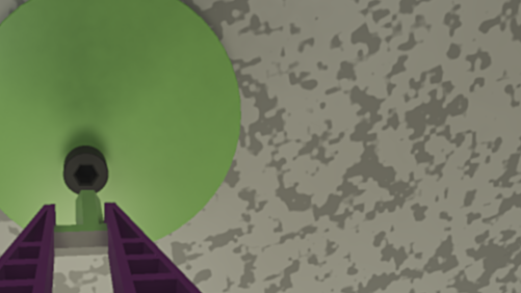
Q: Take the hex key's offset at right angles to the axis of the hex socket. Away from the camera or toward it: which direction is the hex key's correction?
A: Toward the camera.

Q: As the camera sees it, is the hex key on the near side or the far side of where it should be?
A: the far side
